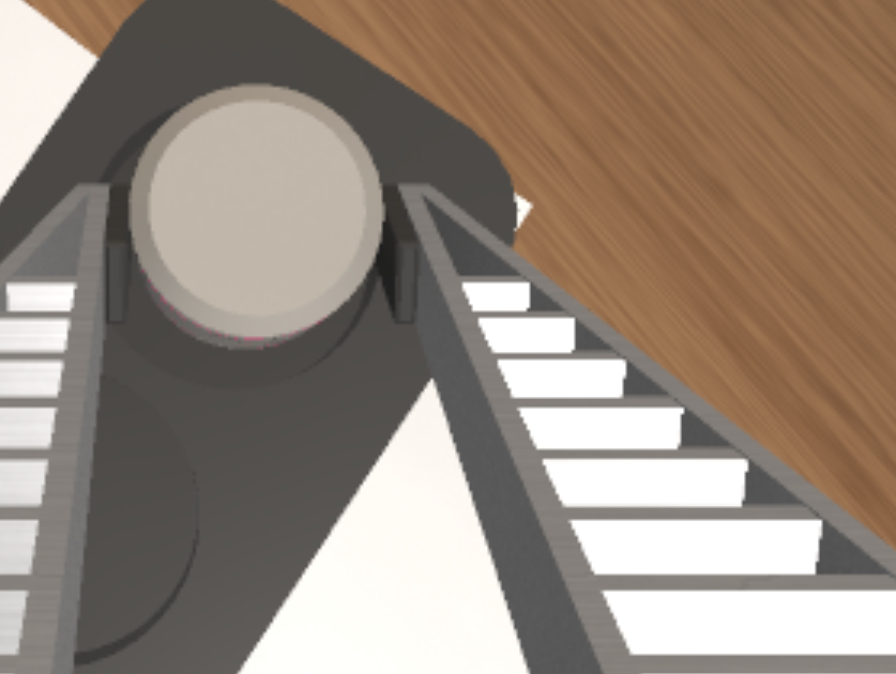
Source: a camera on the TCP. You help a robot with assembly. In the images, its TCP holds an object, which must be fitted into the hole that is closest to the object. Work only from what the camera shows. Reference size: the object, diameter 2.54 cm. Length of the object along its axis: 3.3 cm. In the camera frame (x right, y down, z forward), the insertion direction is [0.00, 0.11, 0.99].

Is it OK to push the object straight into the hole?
Yes. It's lined up and straight, so slide it straight in.
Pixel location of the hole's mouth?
[234, 241]
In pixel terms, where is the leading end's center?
[243, 241]
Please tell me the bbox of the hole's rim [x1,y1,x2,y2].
[86, 95, 381, 389]
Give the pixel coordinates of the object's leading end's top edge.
[243, 151]
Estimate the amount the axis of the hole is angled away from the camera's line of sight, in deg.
6°
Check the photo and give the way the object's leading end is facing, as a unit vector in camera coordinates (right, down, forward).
[0.00, 0.11, 0.99]
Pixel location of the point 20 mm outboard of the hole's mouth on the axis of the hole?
[240, 222]
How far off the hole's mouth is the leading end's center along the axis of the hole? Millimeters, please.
Hard to tell from nearly end-on: probably 0 to 3 mm. A look from the side would settle it.
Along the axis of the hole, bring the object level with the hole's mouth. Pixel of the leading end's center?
[243, 241]
